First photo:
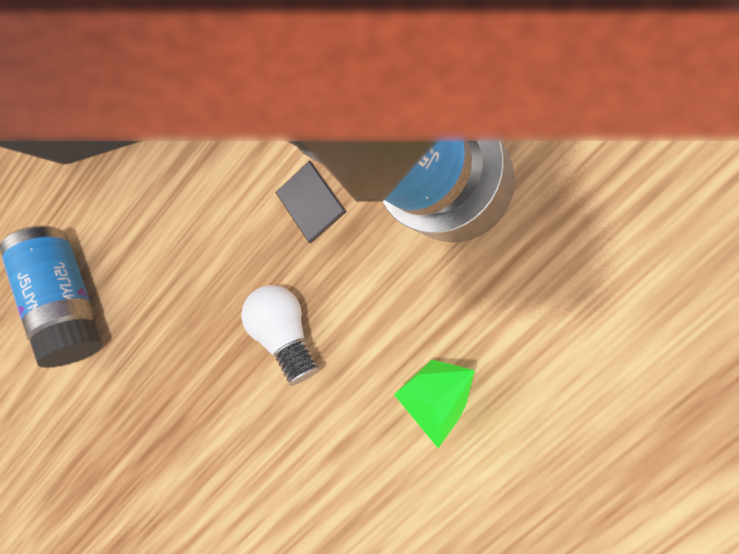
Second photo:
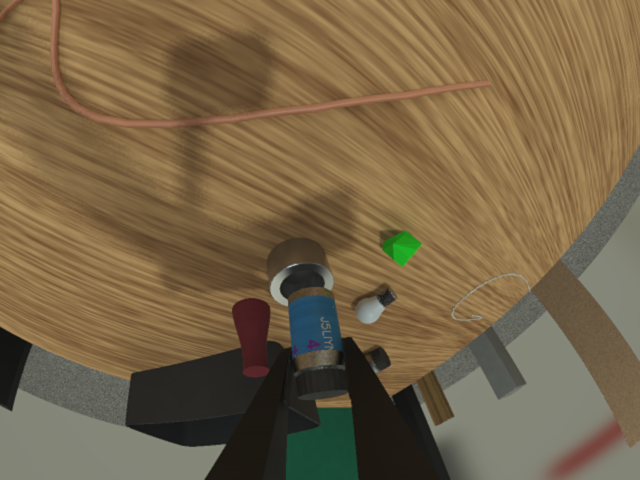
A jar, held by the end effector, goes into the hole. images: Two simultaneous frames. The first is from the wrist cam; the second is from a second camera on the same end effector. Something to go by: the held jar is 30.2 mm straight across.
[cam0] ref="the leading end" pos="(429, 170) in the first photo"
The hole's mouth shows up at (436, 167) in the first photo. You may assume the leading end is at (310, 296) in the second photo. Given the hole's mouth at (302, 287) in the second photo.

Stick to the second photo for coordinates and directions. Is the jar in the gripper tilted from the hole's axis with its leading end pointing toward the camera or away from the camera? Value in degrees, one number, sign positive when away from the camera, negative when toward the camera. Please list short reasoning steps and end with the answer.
If it were straight, the jar would be seen about 51° from end-on
It's seen about 61° from end-on
Its tail end leans 61 - 51 = 10° away from the camera, so its leading end points toward the camera
Final answer: -10
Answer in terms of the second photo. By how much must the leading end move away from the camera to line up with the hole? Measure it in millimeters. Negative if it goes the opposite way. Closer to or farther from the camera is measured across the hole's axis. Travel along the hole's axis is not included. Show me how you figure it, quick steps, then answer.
The second photo: leading end at (310, 296), hole at (302, 287)
The first photo: leading end at (429, 170), hole at (436, 167)
Let g be the gap along the axis, d the offset away from the second photo's camera, and s the offset to the right in the second photo
s ≈ 3.8 mm
In the second photo it looks 7.3 mm out along the axis: 0.75 g + 0.66 d - 0.01 s = 7.3
In the first photo it looks 2.2 mm across the axis (down is positive): 0.68 d + 0.74 s = 2.2
Solving: g = 10.6 mm, d = -0.9 mm
Final answer: 0.9
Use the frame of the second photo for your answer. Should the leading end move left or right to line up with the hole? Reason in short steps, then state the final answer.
Leading end at (310, 296), hole at (302, 287)
Gap along the axis ≈ 10.4 mm
Pushed straight in, it lands at (307, 284)
Its miss has a component of 5.6 px right
Scale that way ≈ 1.47 px/mm
Offset = 5.6 / 1.47 = 3.8 mm
Final answer: left
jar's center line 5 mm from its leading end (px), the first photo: (422, 165)
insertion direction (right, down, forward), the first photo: [0.39, 0.06, 0.92]
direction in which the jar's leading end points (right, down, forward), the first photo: [0.53, 0.17, 0.83]
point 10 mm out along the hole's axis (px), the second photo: (305, 298)
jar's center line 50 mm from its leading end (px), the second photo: (320, 370)
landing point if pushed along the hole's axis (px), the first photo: (438, 178)
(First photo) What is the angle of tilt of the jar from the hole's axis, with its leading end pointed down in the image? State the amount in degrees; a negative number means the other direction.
6
